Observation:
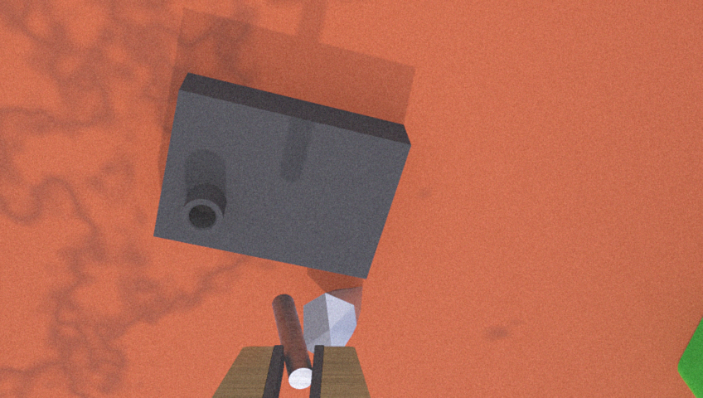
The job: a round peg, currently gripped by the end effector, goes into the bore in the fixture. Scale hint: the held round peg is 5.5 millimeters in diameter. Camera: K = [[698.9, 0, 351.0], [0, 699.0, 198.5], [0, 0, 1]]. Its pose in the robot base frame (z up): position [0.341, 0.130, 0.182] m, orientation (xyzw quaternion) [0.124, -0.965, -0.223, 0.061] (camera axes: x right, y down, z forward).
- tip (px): [283, 303]
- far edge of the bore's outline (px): [200, 228]
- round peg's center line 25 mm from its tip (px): [299, 369]
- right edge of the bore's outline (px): [215, 219]
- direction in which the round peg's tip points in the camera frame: [-0.23, -0.44, 0.87]
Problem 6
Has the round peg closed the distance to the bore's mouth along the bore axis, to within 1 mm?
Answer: no
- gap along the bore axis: 15 mm
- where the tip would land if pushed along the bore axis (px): [284, 271]
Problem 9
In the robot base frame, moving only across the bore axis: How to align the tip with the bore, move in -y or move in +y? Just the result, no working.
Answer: -y
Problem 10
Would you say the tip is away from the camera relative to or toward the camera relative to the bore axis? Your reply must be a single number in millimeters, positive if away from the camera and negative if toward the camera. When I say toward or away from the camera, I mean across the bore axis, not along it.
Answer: +13
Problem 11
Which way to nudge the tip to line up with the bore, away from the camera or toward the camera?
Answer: toward
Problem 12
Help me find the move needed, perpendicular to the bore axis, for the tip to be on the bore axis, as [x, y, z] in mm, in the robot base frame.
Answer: [23.7, -11.0, 0.0]
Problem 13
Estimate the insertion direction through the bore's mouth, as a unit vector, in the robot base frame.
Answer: [0.00, 0.00, -1.00]
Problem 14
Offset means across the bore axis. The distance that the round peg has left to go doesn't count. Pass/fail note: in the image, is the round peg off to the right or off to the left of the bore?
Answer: Off to the right
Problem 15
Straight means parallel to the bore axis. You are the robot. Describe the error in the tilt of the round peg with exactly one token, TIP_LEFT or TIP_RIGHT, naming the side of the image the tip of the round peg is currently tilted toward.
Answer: TIP_LEFT
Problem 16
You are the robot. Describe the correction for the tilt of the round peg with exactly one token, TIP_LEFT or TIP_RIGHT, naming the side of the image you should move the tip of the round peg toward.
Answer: TIP_RIGHT
